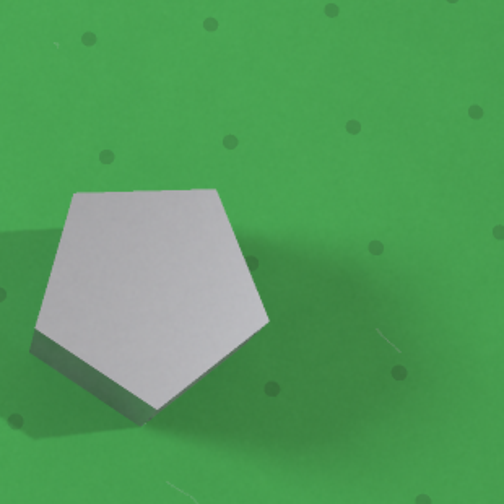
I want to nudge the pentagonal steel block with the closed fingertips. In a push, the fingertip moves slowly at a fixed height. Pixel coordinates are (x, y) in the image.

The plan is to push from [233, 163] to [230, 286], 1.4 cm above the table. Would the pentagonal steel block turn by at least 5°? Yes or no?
Yes

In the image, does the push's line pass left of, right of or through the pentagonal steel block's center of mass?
Right of it

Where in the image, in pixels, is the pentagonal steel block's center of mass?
[142, 301]
